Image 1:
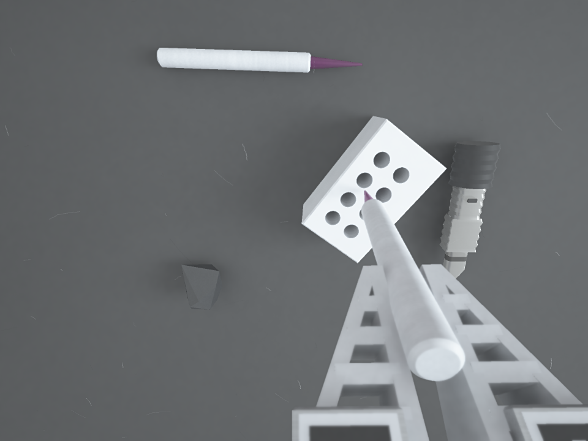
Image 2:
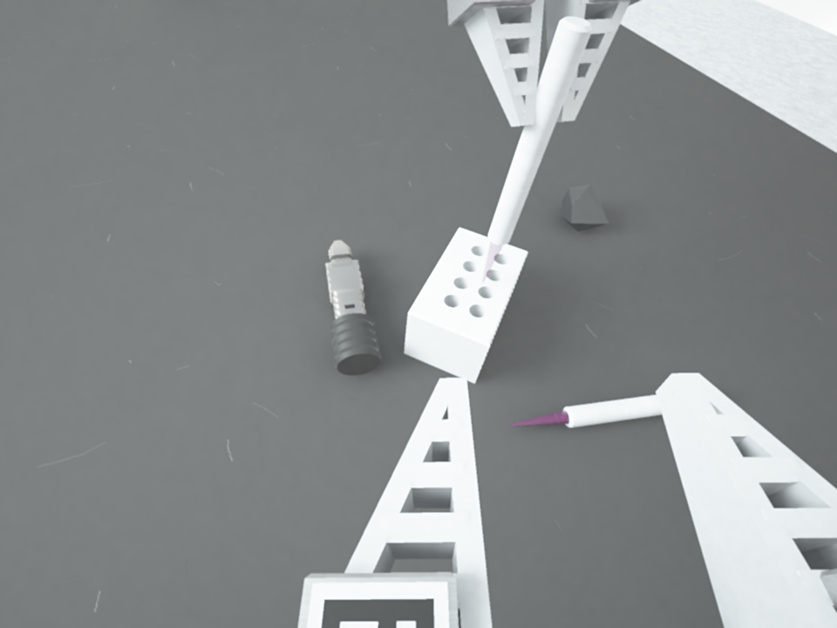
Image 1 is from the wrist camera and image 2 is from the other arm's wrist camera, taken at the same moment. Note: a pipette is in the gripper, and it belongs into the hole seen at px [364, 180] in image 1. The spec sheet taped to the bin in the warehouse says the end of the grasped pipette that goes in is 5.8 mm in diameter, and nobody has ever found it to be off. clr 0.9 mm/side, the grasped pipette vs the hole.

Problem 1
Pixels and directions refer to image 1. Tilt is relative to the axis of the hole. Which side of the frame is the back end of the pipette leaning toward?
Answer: Left
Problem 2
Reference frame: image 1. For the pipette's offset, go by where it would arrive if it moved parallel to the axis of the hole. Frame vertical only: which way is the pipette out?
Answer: Toward the bottom
